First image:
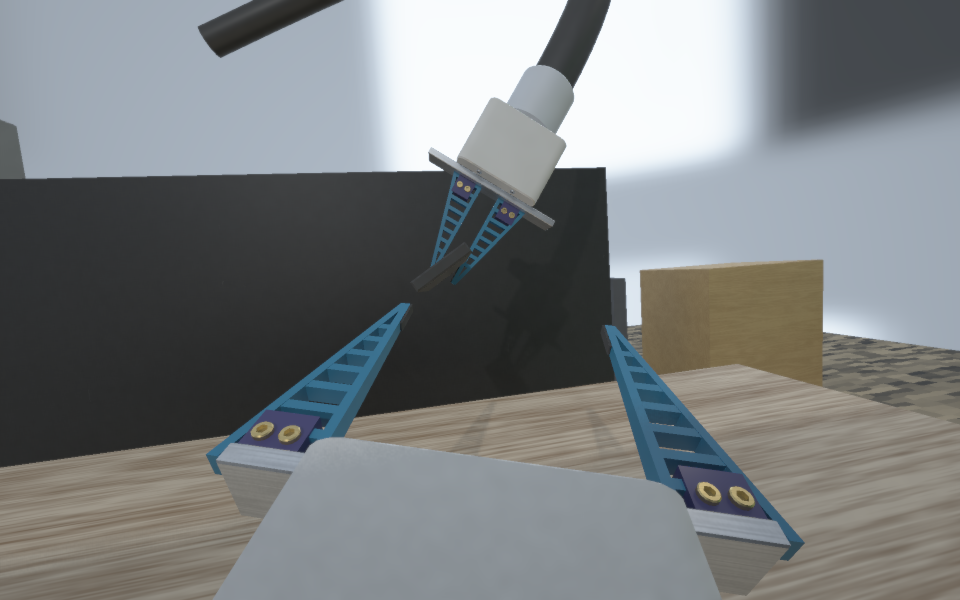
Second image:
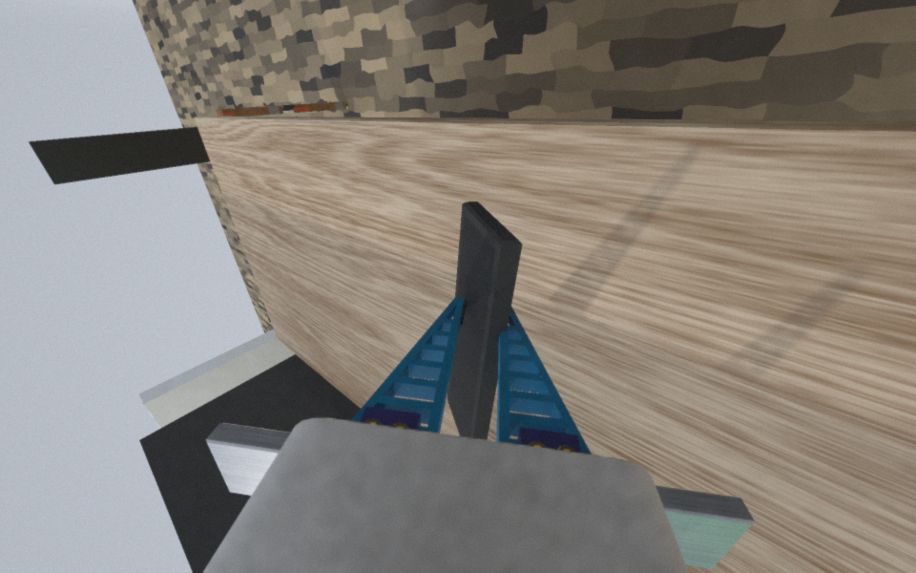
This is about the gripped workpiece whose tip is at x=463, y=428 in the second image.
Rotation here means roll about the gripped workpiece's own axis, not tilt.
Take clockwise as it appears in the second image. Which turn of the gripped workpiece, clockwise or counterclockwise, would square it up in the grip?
clockwise

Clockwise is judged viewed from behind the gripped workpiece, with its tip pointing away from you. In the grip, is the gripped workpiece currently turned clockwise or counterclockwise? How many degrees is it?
23.9° counterclockwise
